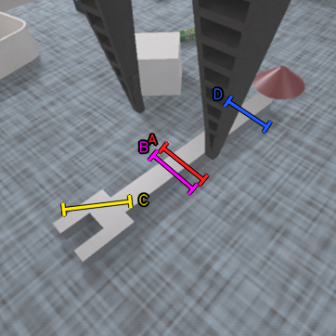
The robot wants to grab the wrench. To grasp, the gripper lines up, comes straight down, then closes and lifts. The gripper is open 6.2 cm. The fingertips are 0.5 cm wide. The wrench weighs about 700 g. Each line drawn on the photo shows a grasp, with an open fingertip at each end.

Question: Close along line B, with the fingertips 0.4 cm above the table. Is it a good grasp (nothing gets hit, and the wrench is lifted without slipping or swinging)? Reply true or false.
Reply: true
